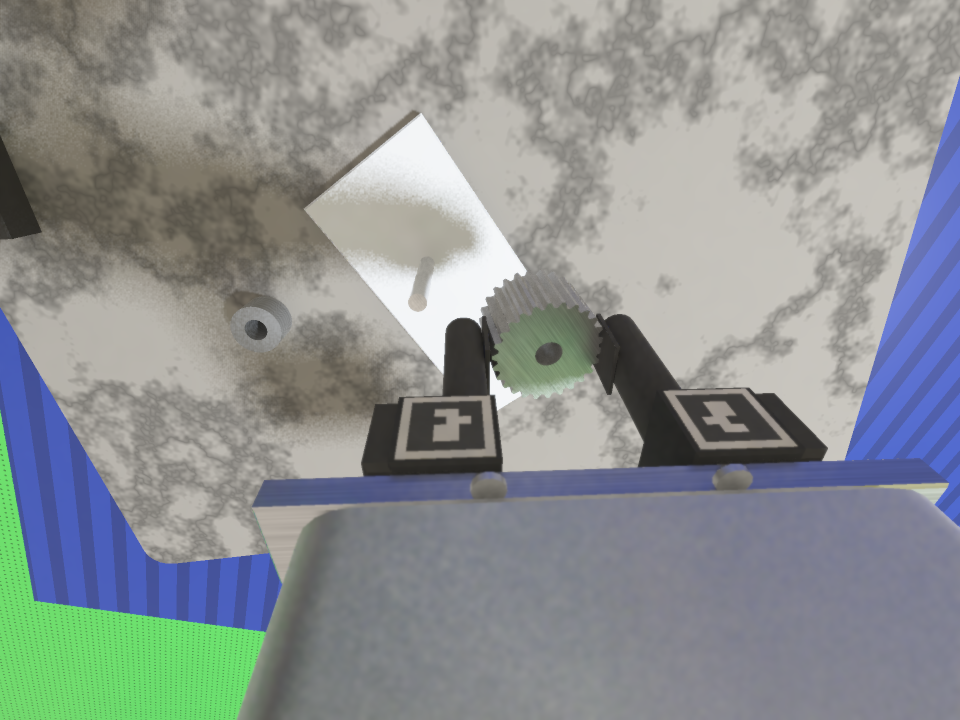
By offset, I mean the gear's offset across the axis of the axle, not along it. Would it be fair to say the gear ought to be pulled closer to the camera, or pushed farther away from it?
pulled
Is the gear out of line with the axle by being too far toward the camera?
No
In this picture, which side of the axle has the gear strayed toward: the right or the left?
It has strayed toward the right.
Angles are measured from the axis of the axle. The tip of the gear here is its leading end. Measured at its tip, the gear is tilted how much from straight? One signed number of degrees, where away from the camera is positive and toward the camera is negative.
-11°
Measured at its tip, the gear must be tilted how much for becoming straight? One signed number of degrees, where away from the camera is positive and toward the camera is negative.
+11°
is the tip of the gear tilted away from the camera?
no
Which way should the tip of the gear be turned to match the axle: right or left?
Right
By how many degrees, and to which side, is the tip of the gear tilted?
7° to the left
